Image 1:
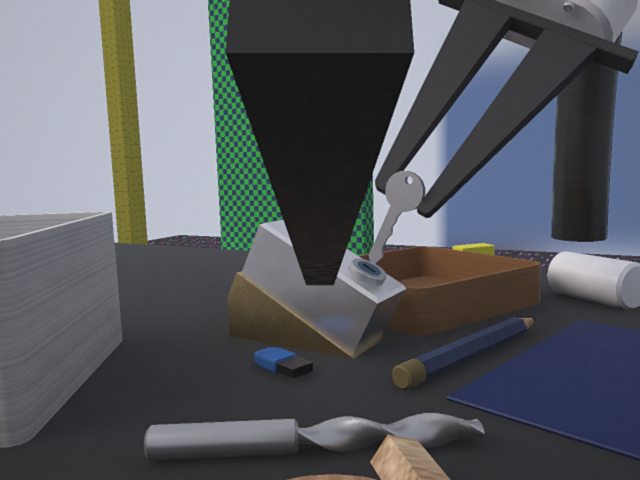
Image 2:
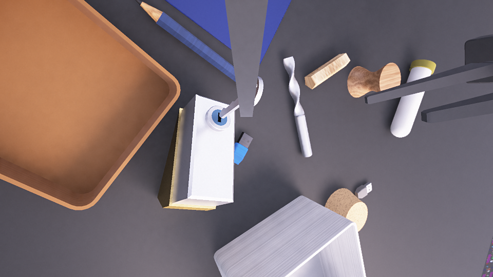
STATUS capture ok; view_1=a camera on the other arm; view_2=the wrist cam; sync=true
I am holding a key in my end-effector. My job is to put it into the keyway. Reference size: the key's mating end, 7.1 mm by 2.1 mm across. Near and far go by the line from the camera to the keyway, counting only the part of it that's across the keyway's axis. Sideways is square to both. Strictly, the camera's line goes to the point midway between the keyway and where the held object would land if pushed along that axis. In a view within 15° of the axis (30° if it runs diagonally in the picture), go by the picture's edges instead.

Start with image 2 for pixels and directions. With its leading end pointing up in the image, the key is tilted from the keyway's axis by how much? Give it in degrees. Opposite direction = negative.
0.8
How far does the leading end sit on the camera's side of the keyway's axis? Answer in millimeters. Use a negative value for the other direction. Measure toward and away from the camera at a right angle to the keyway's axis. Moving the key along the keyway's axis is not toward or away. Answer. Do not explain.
0.2
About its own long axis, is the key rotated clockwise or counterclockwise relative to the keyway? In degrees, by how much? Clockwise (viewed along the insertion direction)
Hard to tell from this view: probably between 20.0° clockwise and 9.0° counterclockwise. A closer look or another angle would help.
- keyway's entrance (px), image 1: (369, 268)
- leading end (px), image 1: (372, 263)
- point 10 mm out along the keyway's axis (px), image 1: (377, 251)
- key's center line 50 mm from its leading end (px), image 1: (412, 173)
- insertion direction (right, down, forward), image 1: [-0.36, 0.86, 0.36]
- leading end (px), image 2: (220, 115)
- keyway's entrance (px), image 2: (219, 117)
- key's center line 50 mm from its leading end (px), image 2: (260, 84)
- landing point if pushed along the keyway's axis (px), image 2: (218, 116)
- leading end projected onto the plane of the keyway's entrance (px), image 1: (370, 268)
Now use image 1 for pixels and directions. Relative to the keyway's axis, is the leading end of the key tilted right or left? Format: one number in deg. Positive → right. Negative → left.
1.1
